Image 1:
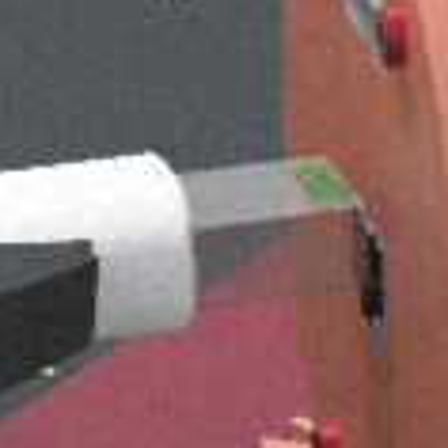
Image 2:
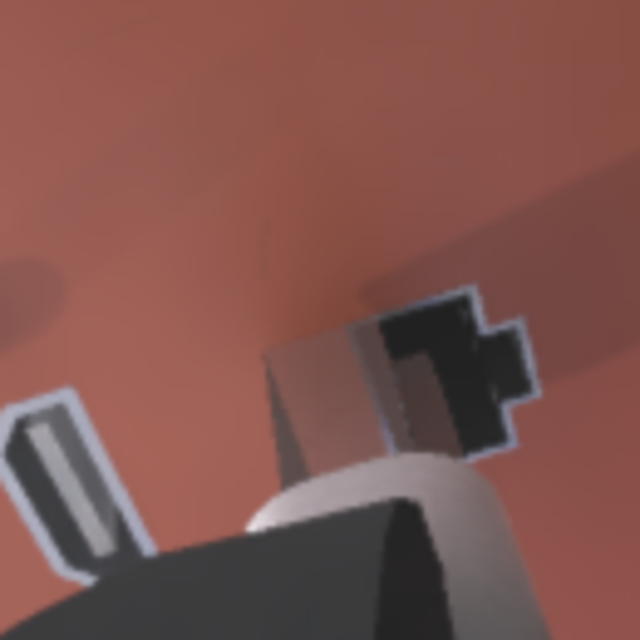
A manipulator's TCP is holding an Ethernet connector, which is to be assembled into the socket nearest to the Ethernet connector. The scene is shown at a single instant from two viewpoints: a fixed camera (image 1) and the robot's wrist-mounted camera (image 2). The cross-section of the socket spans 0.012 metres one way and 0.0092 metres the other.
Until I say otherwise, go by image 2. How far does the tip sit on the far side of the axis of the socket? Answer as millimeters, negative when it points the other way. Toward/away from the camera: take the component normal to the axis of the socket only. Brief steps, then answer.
Image 2: tip at [347, 412], socket at [435, 387]
Image 1: tip at [347, 216], socket at [367, 264]
Let g be the gap along the axis, d the offset away from image 2's camera, and s the offset to the right in image 2
s ≈ -5.4 mm
In image 2 it looks -0.2 mm out along the axis: 0.62 g + 0.78 d + 0.04 s = -0.2
In image 1 it looks 1.3 mm out along the axis: 0.98 g + 0.17 d + 0.08 s = 1.3
Solving: g = 2.0 mm, d = -1.6 mm
Final answer: -1.6
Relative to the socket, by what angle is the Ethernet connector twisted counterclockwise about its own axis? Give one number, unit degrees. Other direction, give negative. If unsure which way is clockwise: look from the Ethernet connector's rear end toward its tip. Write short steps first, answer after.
Across its tip, its midline runs from [275, 435] to [419, 389]
Matched to the socket, that would run from [275, 435] to [419, 389]
So it's rolled about 0°
Final answer: 0
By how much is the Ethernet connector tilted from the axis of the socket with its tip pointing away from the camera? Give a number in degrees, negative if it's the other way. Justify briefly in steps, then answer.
If it were straight, the Ethernet connector would be seen about 38° from end-on
It's seen about 33° from end-on
Its rear end leans 38 - 33 = 5° closer to the camera, so its tip points farther from the camera
Final answer: 5
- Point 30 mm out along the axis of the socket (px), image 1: [13, 297]
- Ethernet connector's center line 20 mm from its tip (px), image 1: [114, 248]
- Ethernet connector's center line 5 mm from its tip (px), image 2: [358, 460]
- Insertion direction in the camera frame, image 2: [-0.20, -0.57, 0.80]
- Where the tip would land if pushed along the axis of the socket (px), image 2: [342, 391]
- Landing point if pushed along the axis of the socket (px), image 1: [371, 214]
